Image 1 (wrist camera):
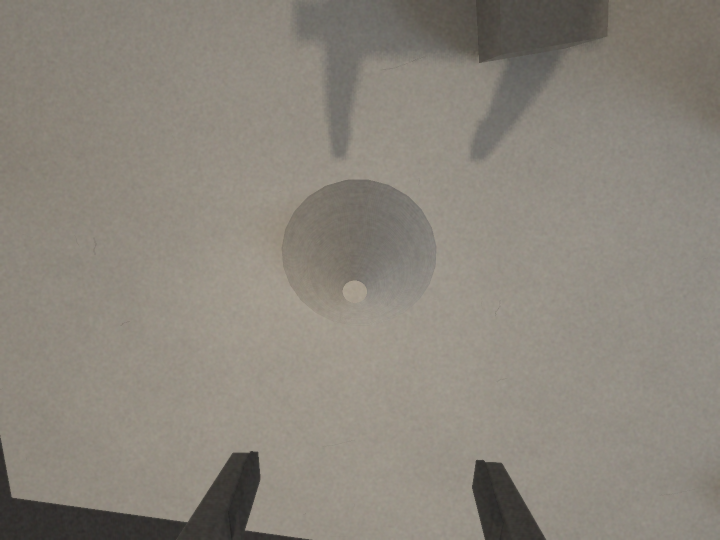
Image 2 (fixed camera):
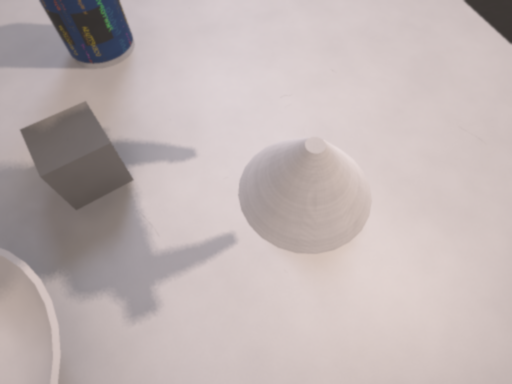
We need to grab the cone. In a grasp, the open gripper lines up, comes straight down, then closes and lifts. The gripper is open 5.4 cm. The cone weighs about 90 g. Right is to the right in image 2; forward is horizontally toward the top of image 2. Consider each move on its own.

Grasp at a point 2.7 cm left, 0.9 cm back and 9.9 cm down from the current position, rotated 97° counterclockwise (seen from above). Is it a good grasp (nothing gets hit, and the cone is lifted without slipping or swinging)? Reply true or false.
false

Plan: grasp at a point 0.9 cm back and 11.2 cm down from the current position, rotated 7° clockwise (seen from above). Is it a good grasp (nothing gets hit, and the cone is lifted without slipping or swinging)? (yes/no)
no

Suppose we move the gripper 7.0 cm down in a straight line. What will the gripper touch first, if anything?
Nothing

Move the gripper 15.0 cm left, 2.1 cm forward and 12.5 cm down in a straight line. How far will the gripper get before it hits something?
About 17.4 cm
